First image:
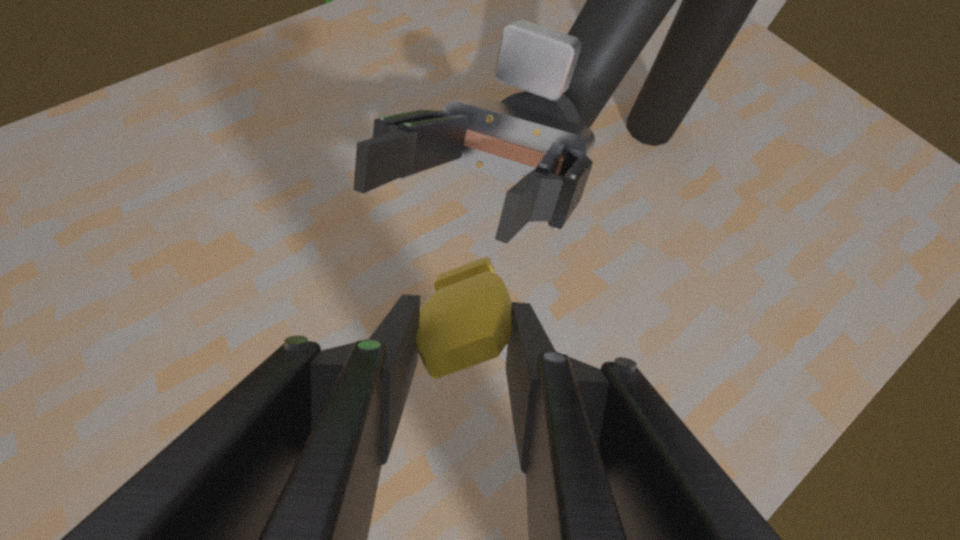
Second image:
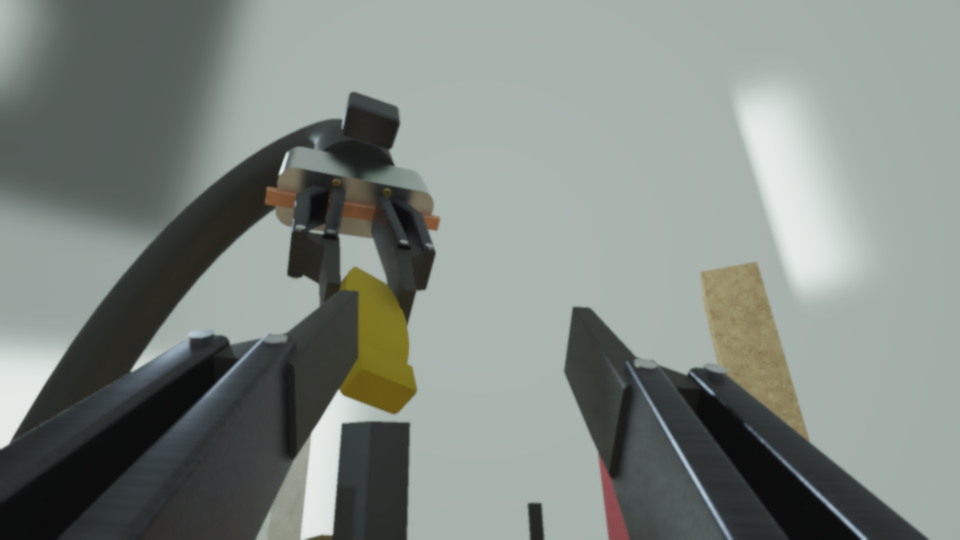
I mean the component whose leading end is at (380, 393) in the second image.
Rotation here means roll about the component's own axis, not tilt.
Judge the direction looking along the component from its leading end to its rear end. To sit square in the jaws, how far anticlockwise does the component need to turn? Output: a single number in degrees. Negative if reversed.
+26
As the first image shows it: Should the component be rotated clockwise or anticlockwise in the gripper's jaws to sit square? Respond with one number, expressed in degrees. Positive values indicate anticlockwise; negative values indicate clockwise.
-26
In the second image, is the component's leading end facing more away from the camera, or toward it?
Toward
